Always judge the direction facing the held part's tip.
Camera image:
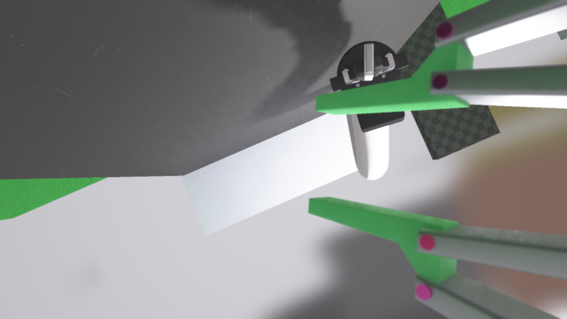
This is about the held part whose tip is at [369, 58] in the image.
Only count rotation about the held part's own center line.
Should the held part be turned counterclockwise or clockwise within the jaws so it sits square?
counterclockwise

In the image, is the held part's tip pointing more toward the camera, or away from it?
toward

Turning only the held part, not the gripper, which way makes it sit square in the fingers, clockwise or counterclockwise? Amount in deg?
counterclockwise, 16°
